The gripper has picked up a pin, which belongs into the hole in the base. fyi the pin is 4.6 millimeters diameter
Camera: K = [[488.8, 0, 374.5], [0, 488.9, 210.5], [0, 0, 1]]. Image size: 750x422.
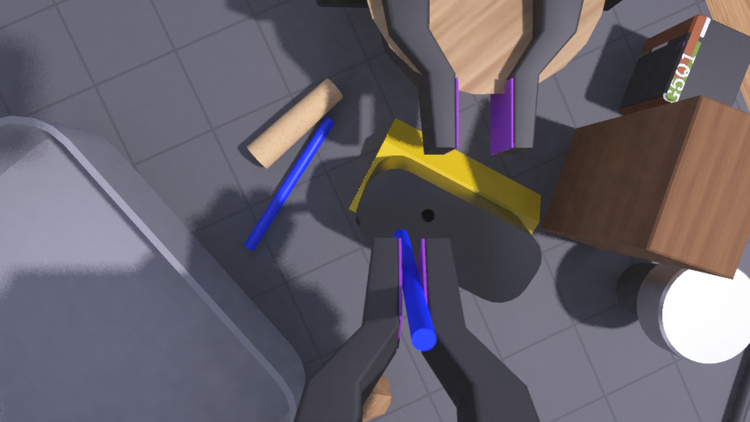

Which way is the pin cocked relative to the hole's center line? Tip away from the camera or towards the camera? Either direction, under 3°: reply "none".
none
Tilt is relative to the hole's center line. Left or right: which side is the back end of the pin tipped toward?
Right
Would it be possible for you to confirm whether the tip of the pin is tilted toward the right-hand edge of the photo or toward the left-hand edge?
It is tilted toward the left-hand edge.
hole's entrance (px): (427, 215)
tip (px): (400, 236)
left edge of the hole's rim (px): (420, 216)
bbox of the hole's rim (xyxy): [420, 209, 434, 222]
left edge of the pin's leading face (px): (393, 236)
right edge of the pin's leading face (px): (408, 235)
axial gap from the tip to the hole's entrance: 21.6 mm
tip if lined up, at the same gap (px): (430, 235)
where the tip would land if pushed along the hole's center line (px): (401, 216)
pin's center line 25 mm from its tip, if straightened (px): (399, 267)
